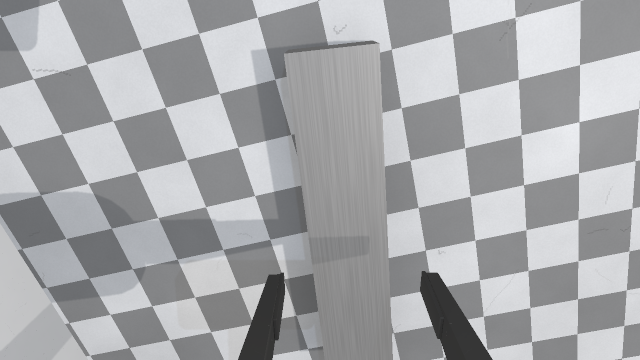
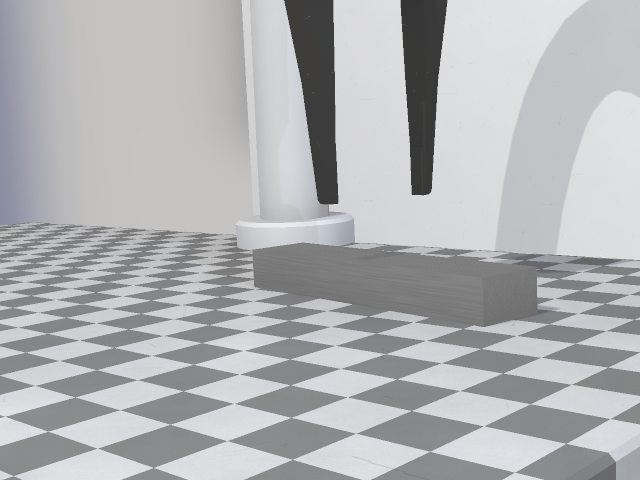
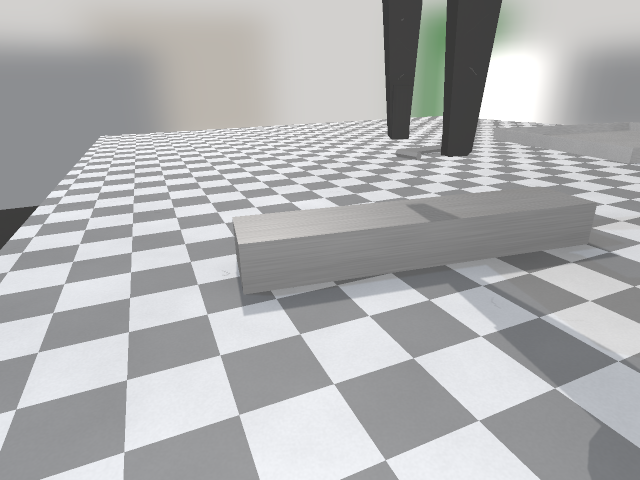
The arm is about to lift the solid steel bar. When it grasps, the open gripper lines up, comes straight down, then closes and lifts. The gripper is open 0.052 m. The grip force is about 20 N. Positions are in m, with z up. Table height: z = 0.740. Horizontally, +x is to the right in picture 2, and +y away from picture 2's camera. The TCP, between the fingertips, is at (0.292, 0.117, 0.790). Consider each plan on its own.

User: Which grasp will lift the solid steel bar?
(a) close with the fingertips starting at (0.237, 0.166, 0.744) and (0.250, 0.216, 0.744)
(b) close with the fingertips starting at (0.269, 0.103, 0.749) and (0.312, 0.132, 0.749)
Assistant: (b)

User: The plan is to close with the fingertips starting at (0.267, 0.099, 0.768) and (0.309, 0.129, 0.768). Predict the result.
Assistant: The fingers miss it, and close on air.

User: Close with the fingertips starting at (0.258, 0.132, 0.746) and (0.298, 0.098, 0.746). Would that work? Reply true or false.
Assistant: false

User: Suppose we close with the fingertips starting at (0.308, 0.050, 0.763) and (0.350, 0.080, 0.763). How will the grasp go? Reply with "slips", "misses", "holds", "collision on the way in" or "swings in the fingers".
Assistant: misses

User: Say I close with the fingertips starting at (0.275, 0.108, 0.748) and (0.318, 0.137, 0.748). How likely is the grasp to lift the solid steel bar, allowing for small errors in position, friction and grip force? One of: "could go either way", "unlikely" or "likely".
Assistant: could go either way
